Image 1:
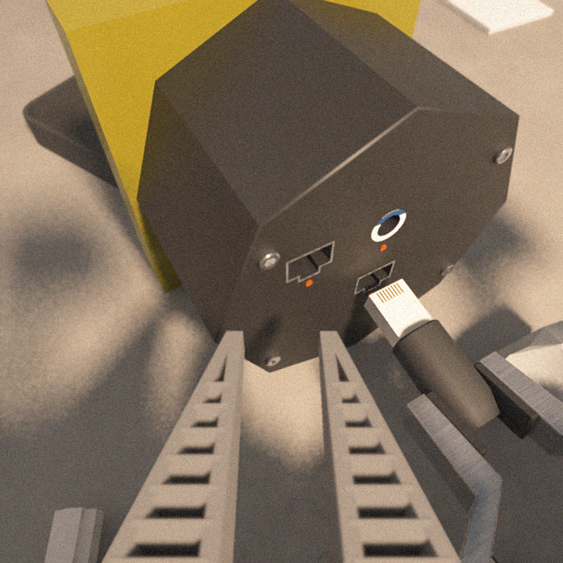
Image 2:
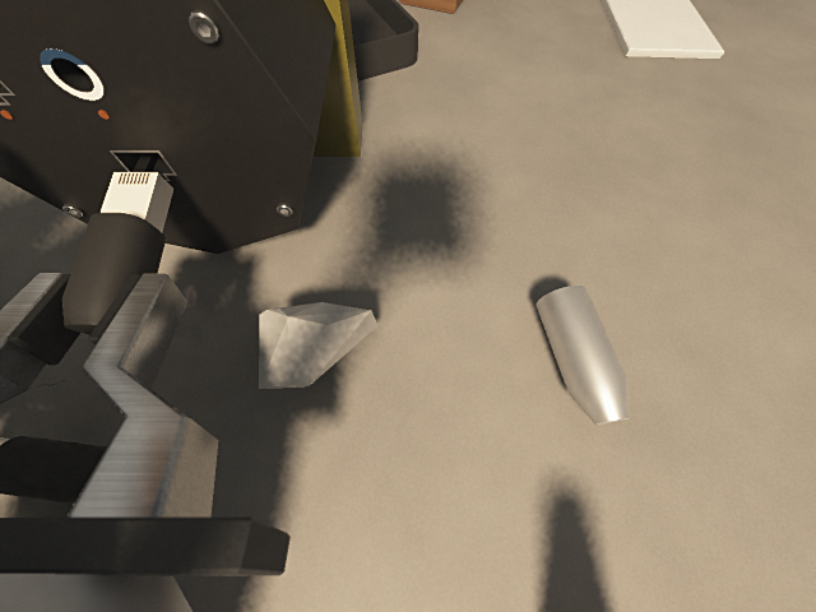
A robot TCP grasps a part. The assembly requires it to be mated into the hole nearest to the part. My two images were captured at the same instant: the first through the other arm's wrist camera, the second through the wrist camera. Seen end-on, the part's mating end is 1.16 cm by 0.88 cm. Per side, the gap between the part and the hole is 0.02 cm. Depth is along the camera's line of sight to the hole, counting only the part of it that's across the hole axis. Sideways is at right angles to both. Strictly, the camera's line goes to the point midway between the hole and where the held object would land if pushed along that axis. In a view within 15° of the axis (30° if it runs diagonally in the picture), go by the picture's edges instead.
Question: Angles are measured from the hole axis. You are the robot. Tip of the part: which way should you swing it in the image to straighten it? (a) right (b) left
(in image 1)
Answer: b
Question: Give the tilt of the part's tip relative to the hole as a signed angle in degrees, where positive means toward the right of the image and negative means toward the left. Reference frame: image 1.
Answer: +4°
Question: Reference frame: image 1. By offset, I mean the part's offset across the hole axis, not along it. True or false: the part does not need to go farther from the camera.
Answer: True
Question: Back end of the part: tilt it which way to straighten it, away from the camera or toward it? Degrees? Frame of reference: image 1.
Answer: Toward the camera, 7°
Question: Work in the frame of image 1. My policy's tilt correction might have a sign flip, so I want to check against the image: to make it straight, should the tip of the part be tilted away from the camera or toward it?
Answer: The tip should be tilted away from the camera.
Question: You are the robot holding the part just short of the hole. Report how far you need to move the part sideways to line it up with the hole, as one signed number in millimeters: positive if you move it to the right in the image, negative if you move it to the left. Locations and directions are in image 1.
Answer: +1 mm
